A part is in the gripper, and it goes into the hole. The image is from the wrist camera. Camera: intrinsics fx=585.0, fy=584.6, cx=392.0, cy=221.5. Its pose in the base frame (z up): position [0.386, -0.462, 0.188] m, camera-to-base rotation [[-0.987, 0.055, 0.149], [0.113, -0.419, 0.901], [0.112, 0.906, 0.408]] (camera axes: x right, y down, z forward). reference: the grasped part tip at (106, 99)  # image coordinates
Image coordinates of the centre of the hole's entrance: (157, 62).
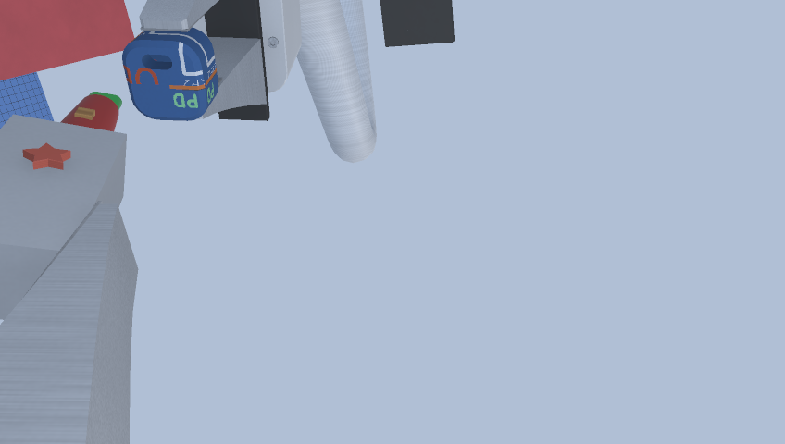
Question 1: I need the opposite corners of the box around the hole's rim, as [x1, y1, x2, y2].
[141, 54, 172, 69]
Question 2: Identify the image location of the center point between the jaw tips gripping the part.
(40, 233)
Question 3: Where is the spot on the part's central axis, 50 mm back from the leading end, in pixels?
(44, 202)
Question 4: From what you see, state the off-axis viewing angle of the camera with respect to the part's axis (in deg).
27 degrees
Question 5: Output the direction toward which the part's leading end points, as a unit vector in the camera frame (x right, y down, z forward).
[-0.16, -0.56, 0.81]
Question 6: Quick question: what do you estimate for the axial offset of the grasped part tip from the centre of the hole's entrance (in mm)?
28.8 mm
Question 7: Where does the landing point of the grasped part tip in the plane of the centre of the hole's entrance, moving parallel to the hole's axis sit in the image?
(145, 60)
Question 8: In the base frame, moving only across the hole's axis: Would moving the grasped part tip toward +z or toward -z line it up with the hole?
+z
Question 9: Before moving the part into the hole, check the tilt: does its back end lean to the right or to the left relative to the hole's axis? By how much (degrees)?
Right, 10 degrees
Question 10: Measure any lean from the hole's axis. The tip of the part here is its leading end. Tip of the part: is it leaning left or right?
Left.
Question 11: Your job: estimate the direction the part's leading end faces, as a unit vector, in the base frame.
[0.25, 0.95, -0.20]
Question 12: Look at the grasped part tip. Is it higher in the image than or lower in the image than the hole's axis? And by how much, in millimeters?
Higher, 0.4 mm
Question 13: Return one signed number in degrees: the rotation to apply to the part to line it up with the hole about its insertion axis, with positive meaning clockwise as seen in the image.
-15
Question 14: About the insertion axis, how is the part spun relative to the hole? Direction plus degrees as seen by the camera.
CW 15°
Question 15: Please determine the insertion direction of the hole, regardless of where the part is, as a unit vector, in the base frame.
[0.08, 0.98, -0.18]
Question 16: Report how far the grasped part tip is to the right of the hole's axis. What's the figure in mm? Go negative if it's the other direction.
-3.4
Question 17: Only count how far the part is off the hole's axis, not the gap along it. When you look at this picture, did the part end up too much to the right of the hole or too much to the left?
left
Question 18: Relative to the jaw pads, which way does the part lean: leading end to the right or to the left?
Left
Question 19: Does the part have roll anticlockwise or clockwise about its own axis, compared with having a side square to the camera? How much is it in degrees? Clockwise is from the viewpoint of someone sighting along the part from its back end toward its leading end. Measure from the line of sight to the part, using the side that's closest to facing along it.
Anticlockwise, 23 degrees
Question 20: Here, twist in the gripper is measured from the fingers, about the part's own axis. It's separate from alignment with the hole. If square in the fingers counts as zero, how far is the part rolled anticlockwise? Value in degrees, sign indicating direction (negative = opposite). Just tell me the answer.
-16
